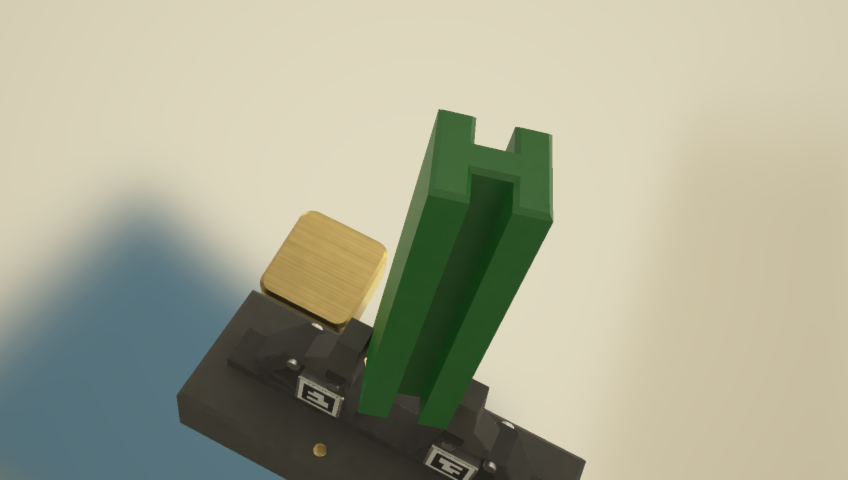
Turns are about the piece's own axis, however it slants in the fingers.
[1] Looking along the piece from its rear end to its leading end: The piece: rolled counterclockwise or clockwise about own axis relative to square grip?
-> clockwise
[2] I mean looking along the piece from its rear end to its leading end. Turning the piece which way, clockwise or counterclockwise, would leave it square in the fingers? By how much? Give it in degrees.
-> counterclockwise, 18°
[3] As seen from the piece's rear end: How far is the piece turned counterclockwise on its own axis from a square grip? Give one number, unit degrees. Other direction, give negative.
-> -18
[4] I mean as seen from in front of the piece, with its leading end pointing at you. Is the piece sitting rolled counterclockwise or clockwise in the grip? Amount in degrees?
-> counterclockwise, 18°
